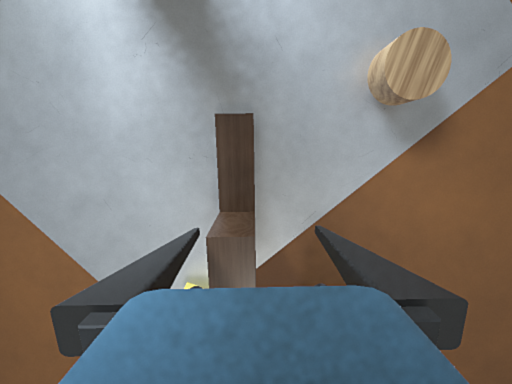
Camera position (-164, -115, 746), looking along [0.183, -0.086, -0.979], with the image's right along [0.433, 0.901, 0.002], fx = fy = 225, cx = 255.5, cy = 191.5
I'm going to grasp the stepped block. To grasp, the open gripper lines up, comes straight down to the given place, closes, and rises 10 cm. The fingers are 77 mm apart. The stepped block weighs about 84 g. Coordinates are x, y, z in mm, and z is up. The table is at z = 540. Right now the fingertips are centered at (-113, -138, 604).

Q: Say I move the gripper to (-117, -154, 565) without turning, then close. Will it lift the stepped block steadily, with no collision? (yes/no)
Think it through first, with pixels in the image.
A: Open fingertips: (192, 218) and (283, 216)
Their height above the table: 25 mm
Way in: clear.
The fingers overlap it by 44 mm from their tips.
Width at the pads: 31 mm
Once gripped, the pads press on it head-on.
Weight: about 84 g
Center of mass: (236, 226), 7 mm horizontally from the middle of where it's gripped
The pads can hold that.
Answer: yes

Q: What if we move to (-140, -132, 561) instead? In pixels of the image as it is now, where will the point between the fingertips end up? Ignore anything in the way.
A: (248, 180)

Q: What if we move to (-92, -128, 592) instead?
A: (281, 243)

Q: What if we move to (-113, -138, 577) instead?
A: (257, 217)
